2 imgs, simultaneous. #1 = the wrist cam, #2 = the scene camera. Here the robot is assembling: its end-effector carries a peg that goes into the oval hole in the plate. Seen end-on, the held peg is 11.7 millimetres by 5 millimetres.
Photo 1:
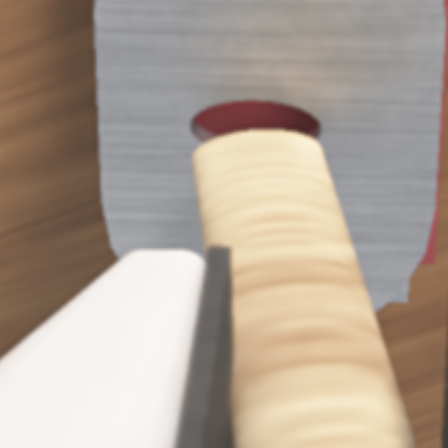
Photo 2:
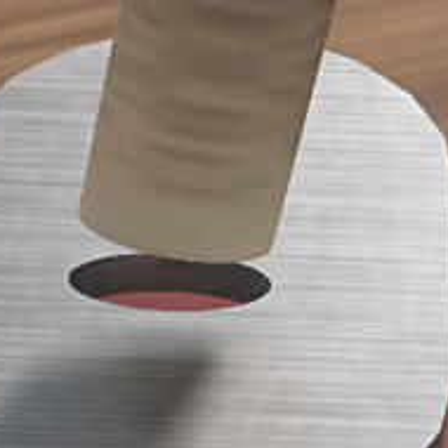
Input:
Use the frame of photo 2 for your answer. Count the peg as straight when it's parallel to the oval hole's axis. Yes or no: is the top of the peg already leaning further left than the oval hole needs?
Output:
no
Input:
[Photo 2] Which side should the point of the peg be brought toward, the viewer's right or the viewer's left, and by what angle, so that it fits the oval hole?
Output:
The viewer's right, 10°
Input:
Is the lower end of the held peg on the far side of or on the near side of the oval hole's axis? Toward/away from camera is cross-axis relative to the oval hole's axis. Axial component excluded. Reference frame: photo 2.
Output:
Near side
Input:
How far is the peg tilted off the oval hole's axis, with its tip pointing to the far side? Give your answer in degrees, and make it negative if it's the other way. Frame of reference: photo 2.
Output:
6
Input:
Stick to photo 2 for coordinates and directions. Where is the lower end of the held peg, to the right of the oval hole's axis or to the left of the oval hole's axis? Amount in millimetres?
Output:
0 mm
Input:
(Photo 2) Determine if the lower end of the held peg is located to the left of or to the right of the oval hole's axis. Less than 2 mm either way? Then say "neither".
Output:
neither
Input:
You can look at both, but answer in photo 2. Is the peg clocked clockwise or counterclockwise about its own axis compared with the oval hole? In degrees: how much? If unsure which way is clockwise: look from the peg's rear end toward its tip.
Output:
Counterclockwise, 1 deg
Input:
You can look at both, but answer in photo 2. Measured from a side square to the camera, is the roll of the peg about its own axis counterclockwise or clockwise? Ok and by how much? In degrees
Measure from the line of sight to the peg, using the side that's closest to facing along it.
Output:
Counterclockwise, 6 deg
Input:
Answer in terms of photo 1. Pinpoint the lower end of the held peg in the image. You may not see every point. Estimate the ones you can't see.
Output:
(256, 151)
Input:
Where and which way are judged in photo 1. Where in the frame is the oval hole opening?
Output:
(255, 127)
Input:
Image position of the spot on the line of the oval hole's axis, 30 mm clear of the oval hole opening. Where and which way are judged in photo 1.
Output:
(229, 286)
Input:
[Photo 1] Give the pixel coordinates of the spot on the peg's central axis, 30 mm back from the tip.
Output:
(303, 353)
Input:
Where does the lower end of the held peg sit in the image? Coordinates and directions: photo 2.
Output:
(173, 238)
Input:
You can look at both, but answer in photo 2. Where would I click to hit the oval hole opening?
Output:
(169, 281)
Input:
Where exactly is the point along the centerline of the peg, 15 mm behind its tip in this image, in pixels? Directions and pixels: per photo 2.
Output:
(217, 46)
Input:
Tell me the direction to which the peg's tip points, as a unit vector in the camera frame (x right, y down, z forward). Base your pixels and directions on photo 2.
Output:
[-0.19, 0.62, 0.76]
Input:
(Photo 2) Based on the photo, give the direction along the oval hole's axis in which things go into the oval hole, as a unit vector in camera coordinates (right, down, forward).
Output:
[-0.02, 0.70, 0.71]
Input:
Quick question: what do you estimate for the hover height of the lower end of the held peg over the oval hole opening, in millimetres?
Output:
4 mm
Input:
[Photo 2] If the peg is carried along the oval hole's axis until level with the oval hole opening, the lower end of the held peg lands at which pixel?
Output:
(173, 289)
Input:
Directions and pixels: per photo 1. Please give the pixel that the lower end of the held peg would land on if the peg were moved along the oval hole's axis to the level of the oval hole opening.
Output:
(258, 134)
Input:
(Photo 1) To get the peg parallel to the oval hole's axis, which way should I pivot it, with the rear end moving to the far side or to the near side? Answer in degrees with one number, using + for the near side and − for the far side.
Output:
4
